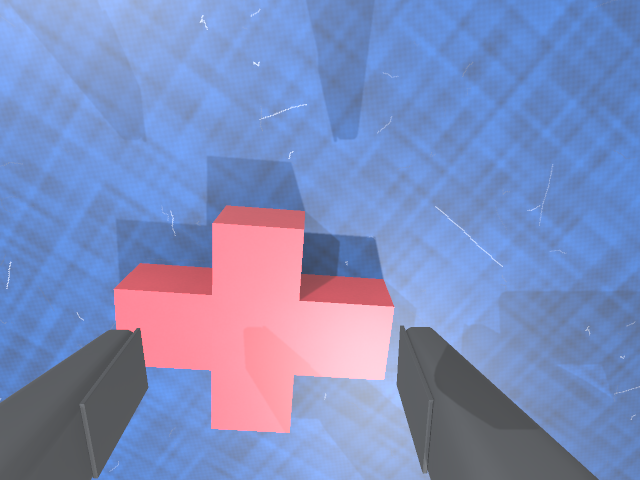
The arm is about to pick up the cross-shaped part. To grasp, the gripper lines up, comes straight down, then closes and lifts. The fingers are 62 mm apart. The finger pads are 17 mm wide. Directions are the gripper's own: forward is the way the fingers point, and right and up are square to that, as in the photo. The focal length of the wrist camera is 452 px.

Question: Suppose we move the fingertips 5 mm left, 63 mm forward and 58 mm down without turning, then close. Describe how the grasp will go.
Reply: It's held firmly, and lifts cleanly.
